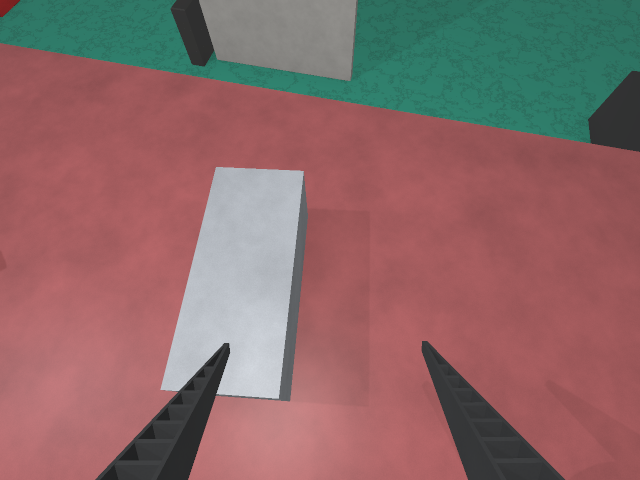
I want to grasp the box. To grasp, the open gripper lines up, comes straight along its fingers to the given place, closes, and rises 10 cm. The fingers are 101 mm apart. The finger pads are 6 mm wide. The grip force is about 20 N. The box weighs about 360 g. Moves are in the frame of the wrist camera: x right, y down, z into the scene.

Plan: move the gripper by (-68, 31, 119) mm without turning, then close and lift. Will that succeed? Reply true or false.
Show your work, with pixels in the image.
Open fingertips: (187, 340) and (303, 339)
Their height above the table: 45 mm
Way in: clear.
The fingers overlap it by 60 mm from their tips.
Width at the pads: 87 mm
Once gripped, the pads press on it head-on.
Weight: about 360 g
Center of mass: (252, 281)
The pads can hold that.
Answer: true

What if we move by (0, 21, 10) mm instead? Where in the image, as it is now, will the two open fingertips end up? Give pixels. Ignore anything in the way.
(234, 379) and (416, 378)

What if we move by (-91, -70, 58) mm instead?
(120, 220) and (265, 218)

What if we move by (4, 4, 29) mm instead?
(248, 338) and (414, 337)

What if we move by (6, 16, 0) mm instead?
(240, 378) and (432, 377)
